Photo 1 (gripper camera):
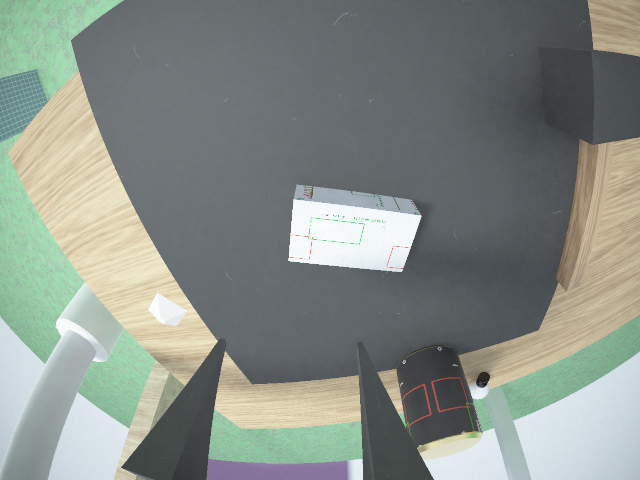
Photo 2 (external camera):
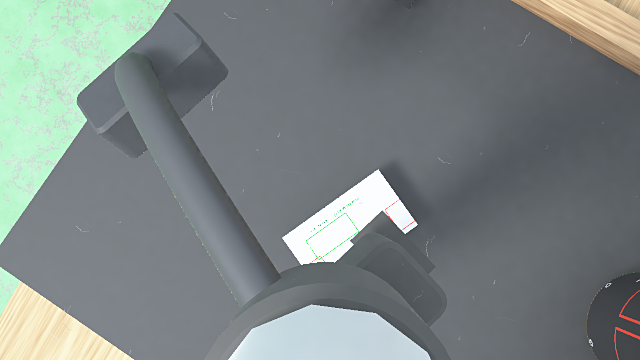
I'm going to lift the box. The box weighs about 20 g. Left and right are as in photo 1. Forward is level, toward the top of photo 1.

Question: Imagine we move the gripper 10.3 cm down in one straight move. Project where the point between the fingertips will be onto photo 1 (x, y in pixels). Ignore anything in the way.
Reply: (302, 226)

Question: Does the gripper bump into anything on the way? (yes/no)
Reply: yes
